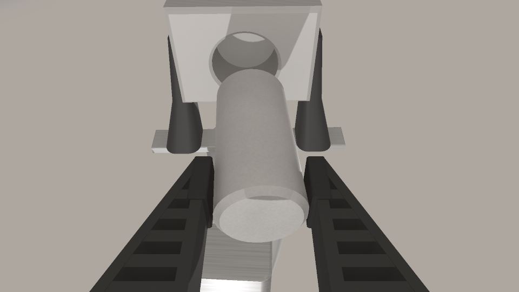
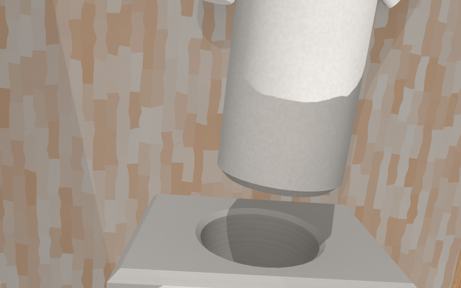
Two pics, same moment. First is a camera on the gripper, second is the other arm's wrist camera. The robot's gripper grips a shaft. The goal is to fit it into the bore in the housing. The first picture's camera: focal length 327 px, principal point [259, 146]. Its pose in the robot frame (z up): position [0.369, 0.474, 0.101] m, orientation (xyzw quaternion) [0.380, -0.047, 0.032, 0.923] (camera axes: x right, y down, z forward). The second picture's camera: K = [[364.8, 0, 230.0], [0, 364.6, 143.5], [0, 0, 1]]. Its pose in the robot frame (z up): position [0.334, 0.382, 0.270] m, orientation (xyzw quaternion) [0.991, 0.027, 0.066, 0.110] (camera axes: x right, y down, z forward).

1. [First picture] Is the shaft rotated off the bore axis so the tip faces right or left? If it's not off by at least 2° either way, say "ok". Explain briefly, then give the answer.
Tip at [250, 96]
50 mm back along its center line: [258, 185]
If it were straight, that would be at [251, 185]
The difference has a component of 7.5 px right
At about 2.99 px/mm, that's 7.5 / 2.99 = 2.5 mm
Its rear end leans asin(2.5 / 50) = 3° that way, so its tip points left
Answer: left

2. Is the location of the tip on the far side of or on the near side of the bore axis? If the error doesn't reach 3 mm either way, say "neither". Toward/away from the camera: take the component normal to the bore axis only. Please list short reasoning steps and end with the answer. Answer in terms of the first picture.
The first picture: tip at [250, 96], bore at [245, 66]
The second picture: tip at [277, 177], bore at [259, 232]
Let g be the gap along the axis, d the offset away from the first picture's camera, and s the offset to the right in the first picture
s ≈ 2.6 mm
In the first picture it looks 12.8 mm out along the axis: 0.52 g + 0.86 d - 0.01 s = 12.8
In the second picture it looks 13.4 mm out along the axis: 0.9 g - 0.43 d + 0.05 s = 13.4
Solving: g = 17.0 mm, d = 4.7 mm
Answer: far side

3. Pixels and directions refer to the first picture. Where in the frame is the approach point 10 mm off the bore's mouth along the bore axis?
[245, 77]

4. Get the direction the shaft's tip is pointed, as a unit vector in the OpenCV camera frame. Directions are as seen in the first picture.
[-0.07, -0.70, 0.71]

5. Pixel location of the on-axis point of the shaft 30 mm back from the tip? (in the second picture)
[296, 50]

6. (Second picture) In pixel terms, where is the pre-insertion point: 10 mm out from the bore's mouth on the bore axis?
[263, 197]

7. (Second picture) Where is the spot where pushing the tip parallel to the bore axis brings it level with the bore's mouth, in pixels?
[271, 241]

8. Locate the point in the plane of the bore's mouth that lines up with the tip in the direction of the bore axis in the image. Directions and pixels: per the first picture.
[250, 74]
